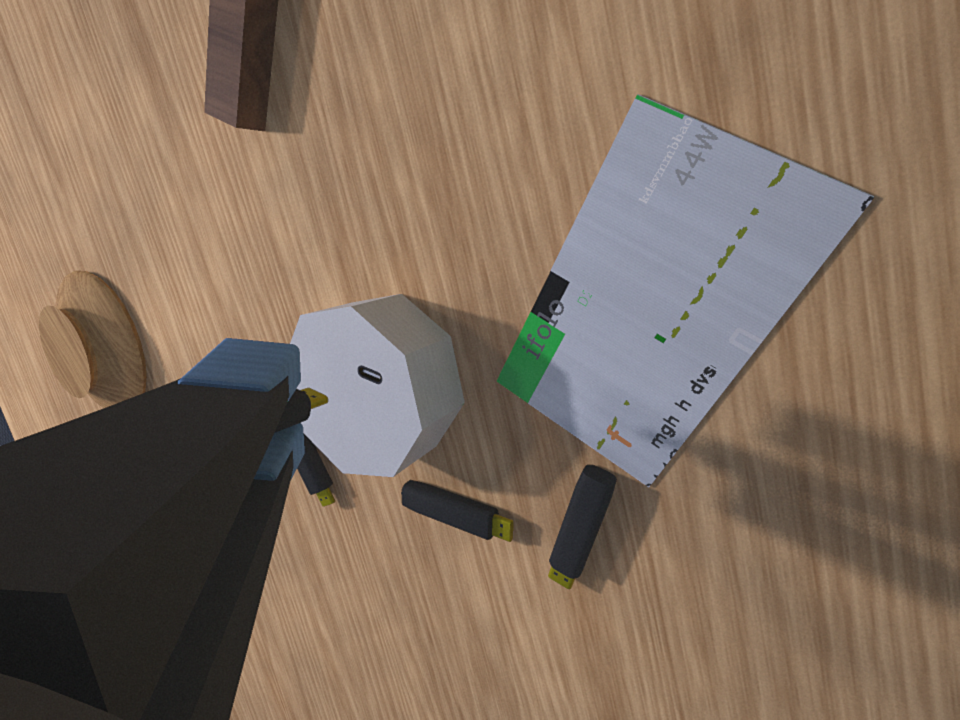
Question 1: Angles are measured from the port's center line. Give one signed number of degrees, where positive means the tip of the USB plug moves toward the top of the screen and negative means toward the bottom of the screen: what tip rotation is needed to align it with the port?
3
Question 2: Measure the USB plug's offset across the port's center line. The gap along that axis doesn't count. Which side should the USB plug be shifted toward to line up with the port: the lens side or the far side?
the far side
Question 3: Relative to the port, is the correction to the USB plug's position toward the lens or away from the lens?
Away from the lens
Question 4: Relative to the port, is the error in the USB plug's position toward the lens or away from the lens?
Toward the lens
